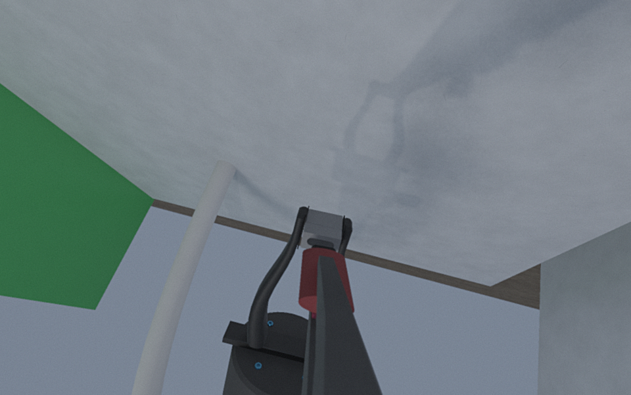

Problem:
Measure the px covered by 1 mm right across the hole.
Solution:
1.7
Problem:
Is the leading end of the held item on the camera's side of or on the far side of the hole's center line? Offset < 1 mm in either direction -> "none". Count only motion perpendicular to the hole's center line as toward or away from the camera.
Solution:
far side
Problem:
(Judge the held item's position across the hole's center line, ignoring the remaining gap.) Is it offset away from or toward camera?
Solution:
Away
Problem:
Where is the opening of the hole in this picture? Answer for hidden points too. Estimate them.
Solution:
(320, 243)
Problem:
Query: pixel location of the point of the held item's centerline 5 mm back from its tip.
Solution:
(323, 253)
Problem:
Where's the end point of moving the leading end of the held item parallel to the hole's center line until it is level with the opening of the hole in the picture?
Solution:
(323, 247)
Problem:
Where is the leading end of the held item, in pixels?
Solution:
(323, 249)
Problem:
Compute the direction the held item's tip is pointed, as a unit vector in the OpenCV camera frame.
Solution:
[0.00, -0.28, 0.96]
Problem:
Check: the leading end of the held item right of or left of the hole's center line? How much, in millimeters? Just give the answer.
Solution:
right, 2.3 mm
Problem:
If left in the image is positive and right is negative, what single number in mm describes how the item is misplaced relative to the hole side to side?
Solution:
-2.3 mm
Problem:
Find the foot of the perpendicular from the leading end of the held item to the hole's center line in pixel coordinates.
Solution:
(320, 246)
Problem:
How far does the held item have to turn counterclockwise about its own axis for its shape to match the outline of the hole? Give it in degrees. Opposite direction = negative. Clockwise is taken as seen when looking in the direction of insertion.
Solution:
0.0
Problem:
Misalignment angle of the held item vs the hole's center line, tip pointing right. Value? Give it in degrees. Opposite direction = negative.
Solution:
-4.6
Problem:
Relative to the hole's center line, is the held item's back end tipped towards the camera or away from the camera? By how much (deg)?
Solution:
towards, 16.3 degrees
